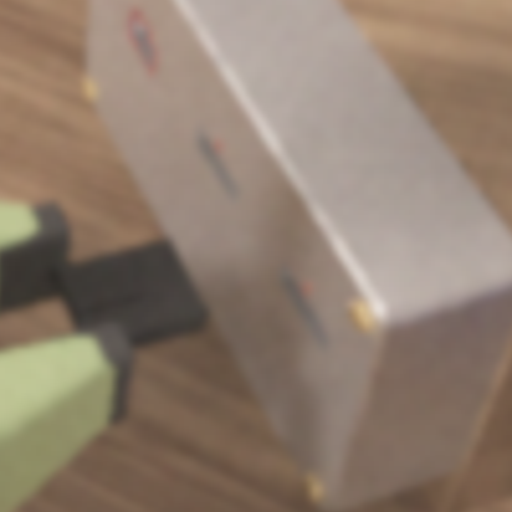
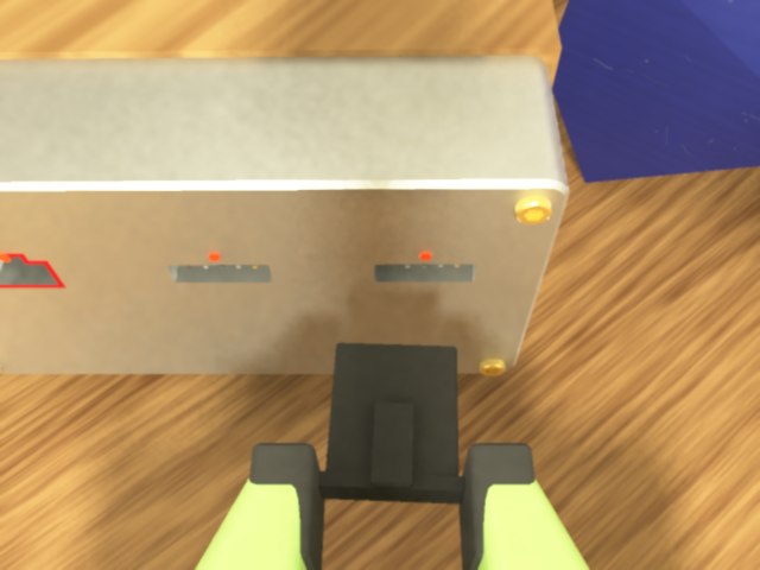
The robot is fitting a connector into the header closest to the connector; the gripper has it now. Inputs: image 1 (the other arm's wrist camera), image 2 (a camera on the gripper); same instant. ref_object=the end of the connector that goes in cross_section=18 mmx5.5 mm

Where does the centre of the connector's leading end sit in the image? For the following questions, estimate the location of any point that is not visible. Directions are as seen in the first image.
(188, 282)
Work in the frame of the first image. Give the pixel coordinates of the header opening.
(303, 307)
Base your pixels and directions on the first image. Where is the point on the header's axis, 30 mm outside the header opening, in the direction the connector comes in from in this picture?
(153, 356)
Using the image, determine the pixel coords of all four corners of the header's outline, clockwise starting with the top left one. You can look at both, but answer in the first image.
(283, 260), (329, 337), (324, 355), (279, 279)
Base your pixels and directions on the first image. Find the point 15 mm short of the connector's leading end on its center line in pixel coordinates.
(108, 303)
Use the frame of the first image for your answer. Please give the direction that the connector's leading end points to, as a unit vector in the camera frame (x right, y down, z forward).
[0.94, -0.22, 0.26]
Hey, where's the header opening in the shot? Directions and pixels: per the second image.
(424, 273)
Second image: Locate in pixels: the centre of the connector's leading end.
(396, 352)
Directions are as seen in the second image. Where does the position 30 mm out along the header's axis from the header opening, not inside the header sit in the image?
(429, 430)
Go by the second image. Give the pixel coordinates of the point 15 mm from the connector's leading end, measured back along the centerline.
(393, 447)
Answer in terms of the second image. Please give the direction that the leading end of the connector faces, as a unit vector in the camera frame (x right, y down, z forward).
[0.04, -0.84, 0.54]
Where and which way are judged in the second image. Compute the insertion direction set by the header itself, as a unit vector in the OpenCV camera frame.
[0.01, -0.84, 0.54]
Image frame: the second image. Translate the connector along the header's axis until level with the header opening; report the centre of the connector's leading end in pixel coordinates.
(395, 236)
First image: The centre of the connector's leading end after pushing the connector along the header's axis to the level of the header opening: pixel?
(298, 247)
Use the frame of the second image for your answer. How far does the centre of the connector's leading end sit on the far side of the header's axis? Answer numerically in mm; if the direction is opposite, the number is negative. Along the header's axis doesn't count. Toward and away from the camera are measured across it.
-11
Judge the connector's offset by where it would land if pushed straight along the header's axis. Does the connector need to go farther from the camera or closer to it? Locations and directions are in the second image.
Farther from the camera, by 11 mm.
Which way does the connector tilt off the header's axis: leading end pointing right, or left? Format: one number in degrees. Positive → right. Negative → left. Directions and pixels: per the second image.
2
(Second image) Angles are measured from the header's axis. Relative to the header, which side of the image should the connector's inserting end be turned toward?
Left
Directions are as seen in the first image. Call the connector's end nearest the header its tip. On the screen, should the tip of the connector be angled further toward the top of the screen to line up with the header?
Yes
